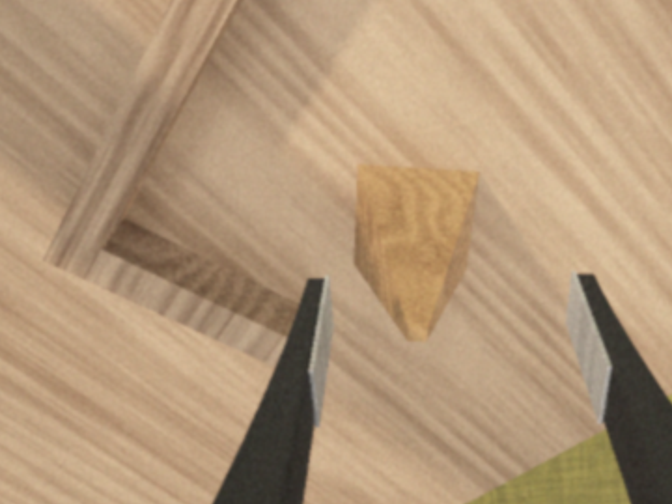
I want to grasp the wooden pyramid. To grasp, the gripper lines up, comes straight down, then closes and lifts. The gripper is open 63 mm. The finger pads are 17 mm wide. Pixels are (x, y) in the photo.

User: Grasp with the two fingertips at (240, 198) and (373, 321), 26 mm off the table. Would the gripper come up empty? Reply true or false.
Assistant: true
